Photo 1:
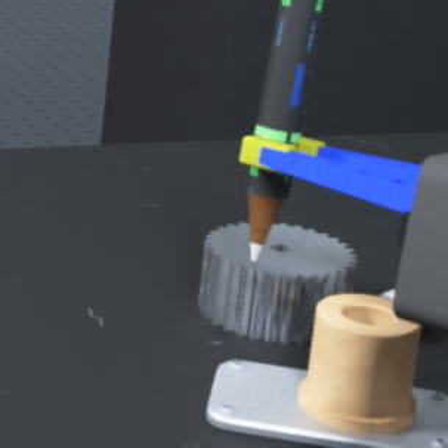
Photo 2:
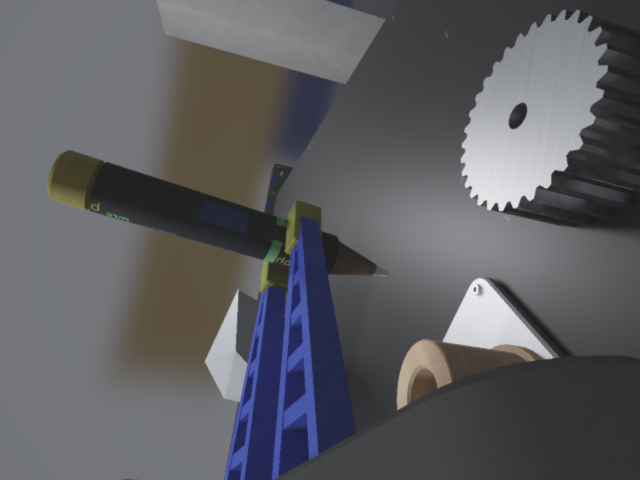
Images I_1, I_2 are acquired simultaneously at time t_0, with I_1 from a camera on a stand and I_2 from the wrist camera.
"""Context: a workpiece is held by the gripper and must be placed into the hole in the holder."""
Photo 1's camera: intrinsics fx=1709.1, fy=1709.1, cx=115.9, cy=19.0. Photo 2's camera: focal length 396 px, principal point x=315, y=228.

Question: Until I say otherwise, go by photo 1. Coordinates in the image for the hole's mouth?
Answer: x=369, y=313
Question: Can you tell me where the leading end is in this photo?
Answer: x=254, y=260
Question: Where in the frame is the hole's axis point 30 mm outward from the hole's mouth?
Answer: x=382, y=215
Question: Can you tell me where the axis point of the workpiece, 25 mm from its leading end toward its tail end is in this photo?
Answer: x=269, y=178
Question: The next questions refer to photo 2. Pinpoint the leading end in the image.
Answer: x=387, y=273
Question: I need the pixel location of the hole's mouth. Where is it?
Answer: x=421, y=398
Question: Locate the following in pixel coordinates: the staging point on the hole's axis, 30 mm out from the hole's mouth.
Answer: x=309, y=385
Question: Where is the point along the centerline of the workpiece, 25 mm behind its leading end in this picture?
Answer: x=316, y=252
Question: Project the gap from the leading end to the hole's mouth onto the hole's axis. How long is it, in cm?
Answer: 0.5 cm
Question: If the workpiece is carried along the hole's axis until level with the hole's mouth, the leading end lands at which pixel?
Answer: x=402, y=276
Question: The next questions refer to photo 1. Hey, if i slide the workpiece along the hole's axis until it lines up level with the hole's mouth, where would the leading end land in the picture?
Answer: x=252, y=276
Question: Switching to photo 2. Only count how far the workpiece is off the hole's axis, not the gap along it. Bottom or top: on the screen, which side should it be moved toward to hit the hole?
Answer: bottom
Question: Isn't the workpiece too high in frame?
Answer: Yes
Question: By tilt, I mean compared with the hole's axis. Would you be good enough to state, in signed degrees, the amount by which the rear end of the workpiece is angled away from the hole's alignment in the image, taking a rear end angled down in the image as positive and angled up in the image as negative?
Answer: -4.7°
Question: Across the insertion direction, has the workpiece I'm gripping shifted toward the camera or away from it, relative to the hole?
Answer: It has shifted away from the camera.
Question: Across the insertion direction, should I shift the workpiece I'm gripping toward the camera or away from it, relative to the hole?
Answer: I should shift it toward the camera.
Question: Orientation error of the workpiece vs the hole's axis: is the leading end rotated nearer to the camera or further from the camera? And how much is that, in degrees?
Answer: 7.7 degrees further
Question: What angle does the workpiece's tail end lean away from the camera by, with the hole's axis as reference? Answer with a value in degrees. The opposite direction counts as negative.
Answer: -7.7
